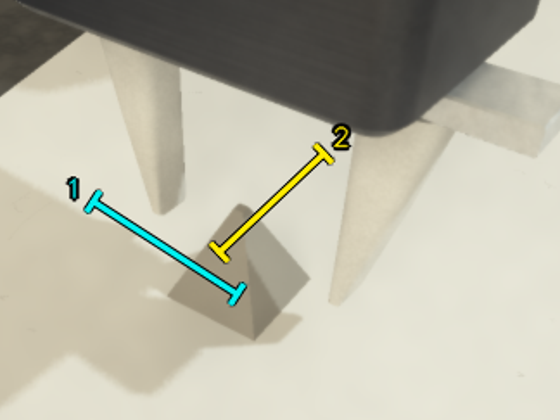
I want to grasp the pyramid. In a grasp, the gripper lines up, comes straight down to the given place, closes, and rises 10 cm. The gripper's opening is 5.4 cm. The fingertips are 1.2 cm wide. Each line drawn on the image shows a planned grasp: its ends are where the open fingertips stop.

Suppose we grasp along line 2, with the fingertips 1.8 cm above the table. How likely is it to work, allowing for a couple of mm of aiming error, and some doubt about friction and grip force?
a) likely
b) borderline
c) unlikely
a
